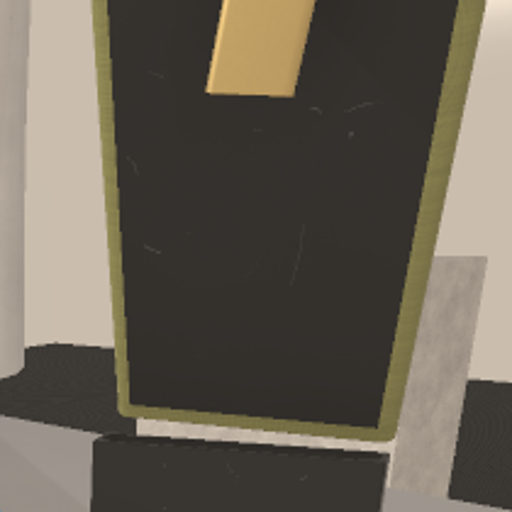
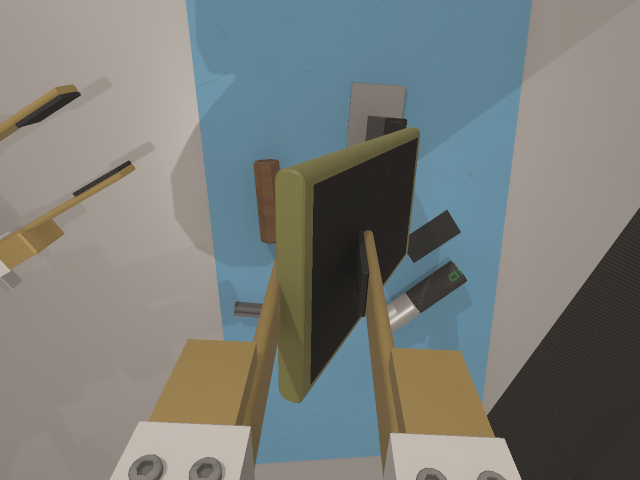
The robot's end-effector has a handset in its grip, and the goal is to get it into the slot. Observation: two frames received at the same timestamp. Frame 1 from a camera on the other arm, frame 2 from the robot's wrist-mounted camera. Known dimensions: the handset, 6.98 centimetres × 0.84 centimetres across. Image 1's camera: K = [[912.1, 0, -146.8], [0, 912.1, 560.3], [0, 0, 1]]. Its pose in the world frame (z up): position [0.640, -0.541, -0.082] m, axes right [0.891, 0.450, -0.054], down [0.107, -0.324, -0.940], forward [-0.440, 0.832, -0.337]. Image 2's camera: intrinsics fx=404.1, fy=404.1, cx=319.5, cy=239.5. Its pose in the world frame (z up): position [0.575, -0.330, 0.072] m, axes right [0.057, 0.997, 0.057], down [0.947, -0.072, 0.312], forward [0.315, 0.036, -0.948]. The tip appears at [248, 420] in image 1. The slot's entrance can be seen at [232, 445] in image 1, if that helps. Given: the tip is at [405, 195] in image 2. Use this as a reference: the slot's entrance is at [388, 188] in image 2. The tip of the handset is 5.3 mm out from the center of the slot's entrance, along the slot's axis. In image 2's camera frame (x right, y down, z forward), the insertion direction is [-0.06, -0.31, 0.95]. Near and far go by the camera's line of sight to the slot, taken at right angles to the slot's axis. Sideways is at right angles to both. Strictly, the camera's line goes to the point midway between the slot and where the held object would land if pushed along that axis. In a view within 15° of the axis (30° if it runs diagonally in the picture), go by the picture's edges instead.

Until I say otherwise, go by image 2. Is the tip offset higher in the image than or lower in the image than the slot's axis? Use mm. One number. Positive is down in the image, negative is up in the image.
2.5
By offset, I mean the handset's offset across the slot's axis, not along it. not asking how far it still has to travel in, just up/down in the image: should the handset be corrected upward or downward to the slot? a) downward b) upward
b
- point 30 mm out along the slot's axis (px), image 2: [402, 201]
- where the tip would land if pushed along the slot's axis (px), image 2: [403, 193]
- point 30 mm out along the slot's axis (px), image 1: [242, 330]
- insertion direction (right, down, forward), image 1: [0.05, 0.94, 0.34]
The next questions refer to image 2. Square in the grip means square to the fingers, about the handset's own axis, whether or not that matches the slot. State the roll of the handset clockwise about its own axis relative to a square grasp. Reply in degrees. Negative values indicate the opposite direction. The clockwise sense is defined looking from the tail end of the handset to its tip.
0
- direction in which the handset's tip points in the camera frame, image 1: [0.26, 0.67, 0.70]
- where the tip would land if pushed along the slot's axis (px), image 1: [247, 439]
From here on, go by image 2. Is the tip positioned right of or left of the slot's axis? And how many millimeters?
right, 8.3 mm
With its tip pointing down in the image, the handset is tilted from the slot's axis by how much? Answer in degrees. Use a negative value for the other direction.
-2
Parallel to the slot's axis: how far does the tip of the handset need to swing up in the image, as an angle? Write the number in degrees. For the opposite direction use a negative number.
-2
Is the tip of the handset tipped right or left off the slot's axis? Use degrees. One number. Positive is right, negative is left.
29
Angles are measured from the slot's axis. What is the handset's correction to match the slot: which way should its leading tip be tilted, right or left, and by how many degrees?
Left, 29 degrees
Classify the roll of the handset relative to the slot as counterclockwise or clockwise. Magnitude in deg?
counterclockwise, 2°
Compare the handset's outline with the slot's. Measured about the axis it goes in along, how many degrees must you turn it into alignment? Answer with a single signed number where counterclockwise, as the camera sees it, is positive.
-2 degrees
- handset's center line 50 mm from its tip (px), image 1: [258, 253]
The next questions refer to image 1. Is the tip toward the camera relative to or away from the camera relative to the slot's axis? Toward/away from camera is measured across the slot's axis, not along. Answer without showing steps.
away
